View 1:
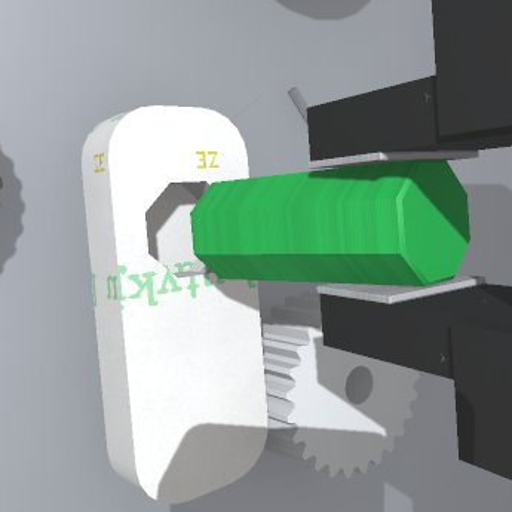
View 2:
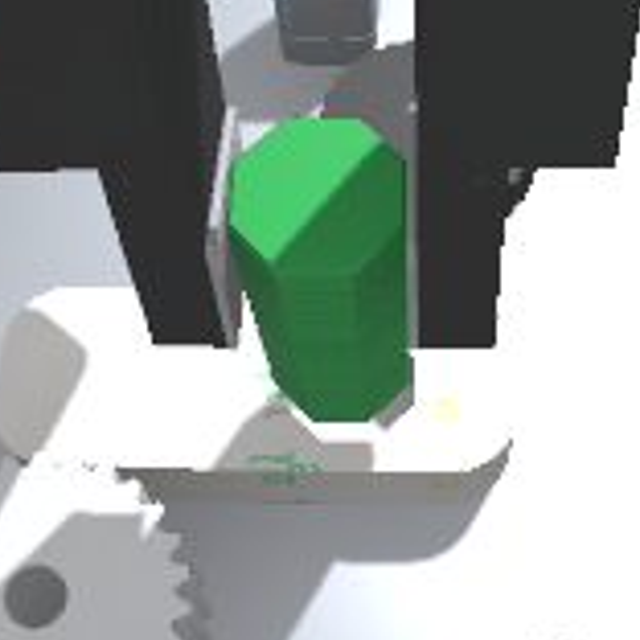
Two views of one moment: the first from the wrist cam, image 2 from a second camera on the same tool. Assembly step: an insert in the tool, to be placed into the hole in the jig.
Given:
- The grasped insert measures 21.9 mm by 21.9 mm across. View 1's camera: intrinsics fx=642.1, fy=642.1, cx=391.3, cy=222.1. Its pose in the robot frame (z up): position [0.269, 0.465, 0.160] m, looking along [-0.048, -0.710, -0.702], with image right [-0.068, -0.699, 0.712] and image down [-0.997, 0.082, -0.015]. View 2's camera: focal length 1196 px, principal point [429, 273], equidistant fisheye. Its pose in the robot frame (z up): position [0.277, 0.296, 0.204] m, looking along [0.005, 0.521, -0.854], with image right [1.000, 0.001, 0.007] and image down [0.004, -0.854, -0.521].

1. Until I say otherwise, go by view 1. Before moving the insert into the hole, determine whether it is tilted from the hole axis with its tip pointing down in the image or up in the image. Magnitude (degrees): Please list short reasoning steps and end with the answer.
Tip at [230, 229]
50 mm back along its center line: [403, 222]
If it were straight, that would be at [381, 227]
The difference has a component of 4.6 px up in the image
At about 5.55 px/mm, that's 4.6 / 5.55 = 0.8 mm
Its tail end leans asin(0.8 / 50) = 1° that way, so its tip points down in the image
=> down, 1°
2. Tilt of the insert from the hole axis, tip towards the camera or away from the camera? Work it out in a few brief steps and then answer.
If it were straight, the insert would be seen about 31° from end-on
It's seen about 38° from end-on
Its tail end leans 38 - 31 = 7° away from the camera, so its tip points towards the camera
=> towards
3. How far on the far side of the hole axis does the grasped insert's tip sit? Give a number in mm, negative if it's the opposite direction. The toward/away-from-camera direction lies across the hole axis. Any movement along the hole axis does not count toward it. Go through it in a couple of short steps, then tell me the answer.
View 1: tip at [230, 229], hole at [192, 228]
View 2: tip at [341, 360], hole at [349, 380]
Let g be the gap along the axis, d the offset away from view 1's camera, and s the offset downward in view 1
s ≈ 0.2 mm
In view 1 it looks 8.4 mm out along the axis: 0.47 g + 0.88 d = 8.4
In view 2 it looks 3.5 mm out along the axis: 0.45 g - 0.87 d + 0.19 s = 3.5
Solving: g = 12.9 mm, d = 2.7 mm
=> +2.7
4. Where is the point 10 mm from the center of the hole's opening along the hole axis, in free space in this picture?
[213, 228]
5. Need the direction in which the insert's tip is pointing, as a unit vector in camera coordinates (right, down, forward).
[-0.79, 0.03, 0.61]
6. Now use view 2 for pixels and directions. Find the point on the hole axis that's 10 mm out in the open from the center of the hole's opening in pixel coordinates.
[346, 354]
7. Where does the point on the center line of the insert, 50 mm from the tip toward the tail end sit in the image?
[321, 221]
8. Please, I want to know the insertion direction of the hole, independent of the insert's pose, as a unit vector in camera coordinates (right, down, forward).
[-0.01, 0.52, 0.85]
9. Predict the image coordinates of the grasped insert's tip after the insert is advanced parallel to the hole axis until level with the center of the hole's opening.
[346, 394]
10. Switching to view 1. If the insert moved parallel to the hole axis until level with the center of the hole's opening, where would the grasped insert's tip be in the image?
[202, 229]
